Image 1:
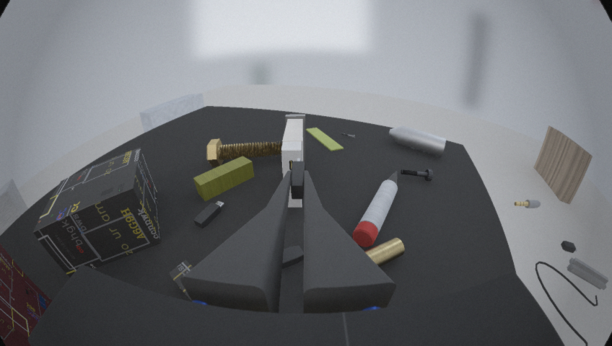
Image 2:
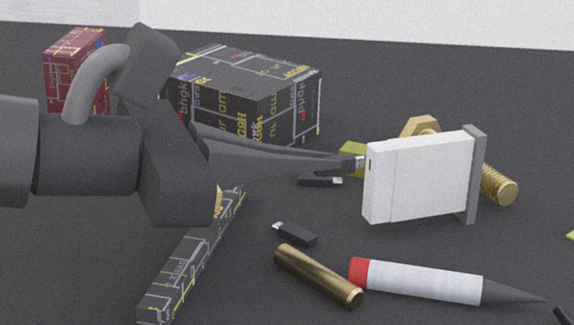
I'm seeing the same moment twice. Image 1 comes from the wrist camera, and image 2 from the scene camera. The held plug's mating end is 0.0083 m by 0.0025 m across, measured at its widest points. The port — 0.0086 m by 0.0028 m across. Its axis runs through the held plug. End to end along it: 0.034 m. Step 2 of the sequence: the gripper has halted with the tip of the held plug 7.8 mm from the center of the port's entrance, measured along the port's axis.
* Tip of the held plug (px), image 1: [298, 163]
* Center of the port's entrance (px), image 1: [291, 165]
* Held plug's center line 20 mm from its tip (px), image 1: [297, 179]
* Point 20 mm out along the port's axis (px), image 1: [289, 180]
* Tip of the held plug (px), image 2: [363, 161]
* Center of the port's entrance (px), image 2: [369, 164]
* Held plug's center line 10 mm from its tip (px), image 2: [349, 163]
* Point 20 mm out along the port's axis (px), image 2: [341, 168]
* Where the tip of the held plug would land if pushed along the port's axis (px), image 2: [374, 160]
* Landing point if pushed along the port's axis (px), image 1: [298, 158]
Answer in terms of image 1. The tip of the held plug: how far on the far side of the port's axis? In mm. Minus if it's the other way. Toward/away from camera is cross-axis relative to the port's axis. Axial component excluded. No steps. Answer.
-7
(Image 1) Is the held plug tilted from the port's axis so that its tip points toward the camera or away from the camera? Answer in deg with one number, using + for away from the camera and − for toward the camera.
0
